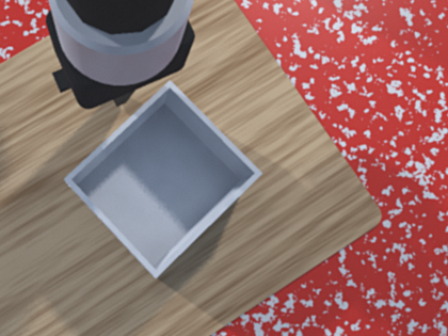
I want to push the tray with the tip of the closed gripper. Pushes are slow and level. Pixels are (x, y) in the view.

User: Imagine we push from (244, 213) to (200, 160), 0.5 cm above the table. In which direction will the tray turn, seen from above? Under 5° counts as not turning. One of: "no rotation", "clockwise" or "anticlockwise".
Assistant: anticlockwise
